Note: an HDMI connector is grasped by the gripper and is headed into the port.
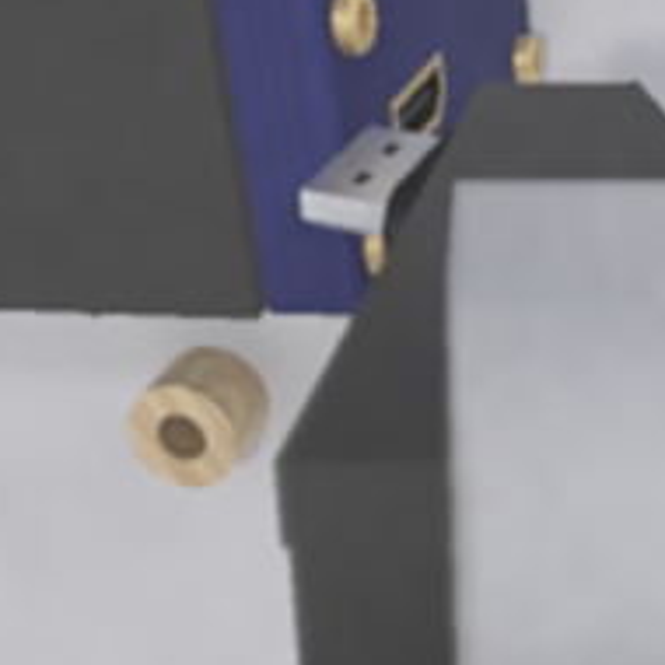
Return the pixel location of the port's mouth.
(420, 108)

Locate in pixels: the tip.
(335, 178)

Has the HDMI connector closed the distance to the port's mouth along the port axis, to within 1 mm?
Yes

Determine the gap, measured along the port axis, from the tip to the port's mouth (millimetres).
1 mm

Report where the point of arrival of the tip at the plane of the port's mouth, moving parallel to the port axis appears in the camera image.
(325, 178)

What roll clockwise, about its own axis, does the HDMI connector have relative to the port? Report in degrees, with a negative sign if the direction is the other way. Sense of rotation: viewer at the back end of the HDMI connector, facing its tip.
-3

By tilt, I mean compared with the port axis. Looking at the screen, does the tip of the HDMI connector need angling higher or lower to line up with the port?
Lower

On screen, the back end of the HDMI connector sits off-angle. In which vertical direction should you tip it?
Up

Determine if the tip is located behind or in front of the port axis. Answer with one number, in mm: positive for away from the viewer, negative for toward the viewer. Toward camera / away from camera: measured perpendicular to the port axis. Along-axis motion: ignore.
-26

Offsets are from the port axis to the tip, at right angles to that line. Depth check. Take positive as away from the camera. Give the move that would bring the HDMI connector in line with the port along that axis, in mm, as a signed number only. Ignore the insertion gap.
+26

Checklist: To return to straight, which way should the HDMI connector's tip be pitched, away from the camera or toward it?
The tip should be pitched 3° toward the camera.
